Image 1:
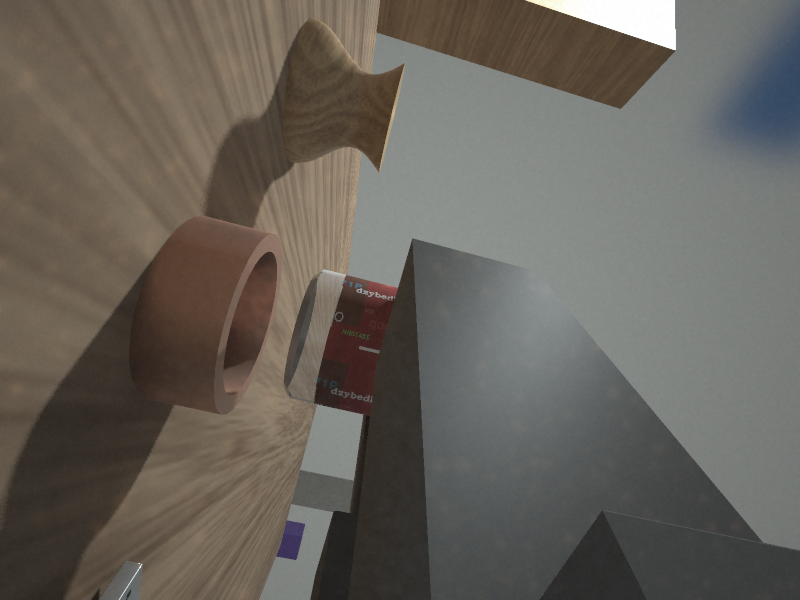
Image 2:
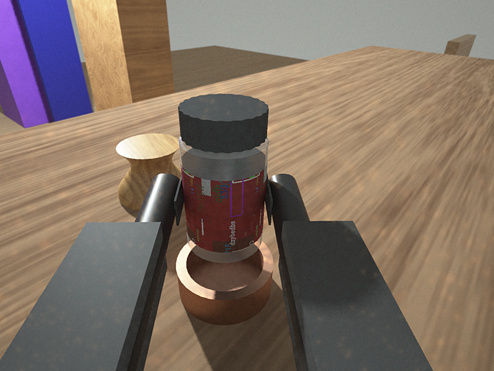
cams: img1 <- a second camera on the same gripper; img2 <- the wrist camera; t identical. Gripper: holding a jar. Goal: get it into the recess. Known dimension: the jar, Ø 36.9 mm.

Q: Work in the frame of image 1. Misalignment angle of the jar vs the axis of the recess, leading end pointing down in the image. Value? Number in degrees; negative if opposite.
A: 0
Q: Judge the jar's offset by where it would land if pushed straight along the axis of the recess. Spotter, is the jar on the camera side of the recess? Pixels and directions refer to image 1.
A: No
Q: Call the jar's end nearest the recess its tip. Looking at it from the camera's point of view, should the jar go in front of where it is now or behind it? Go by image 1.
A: front
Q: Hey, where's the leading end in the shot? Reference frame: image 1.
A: (301, 331)
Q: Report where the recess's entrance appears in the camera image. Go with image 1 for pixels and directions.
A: (253, 322)
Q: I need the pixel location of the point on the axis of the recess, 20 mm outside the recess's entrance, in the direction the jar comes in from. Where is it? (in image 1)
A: (325, 339)
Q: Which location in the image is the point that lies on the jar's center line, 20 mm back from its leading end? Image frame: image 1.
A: (370, 347)
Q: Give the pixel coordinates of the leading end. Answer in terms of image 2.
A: (225, 239)
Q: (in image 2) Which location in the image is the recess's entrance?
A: (225, 260)
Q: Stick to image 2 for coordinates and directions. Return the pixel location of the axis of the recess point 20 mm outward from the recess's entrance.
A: (224, 230)
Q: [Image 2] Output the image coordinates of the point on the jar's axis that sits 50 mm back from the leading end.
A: (224, 147)
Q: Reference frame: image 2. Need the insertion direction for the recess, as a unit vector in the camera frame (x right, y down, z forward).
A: [-0.03, 0.85, 0.52]
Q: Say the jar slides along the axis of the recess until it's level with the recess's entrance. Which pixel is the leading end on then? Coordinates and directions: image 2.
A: (225, 258)
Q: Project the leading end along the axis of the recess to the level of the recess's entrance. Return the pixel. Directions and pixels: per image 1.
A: (255, 320)
